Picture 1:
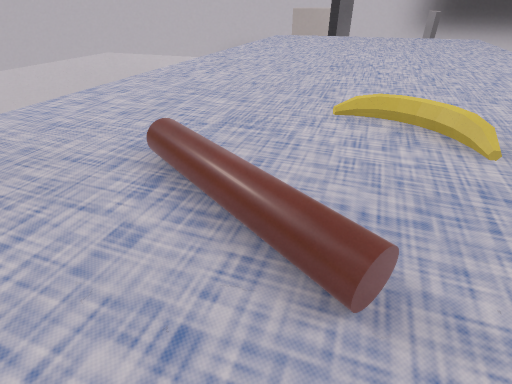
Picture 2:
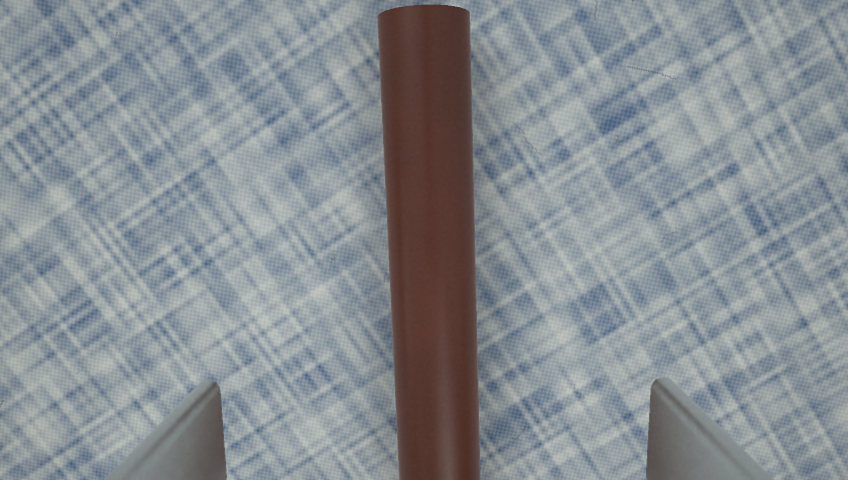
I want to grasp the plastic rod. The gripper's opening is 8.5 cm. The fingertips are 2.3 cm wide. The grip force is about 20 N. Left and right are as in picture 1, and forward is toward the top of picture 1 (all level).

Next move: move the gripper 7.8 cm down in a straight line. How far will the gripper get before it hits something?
All the way
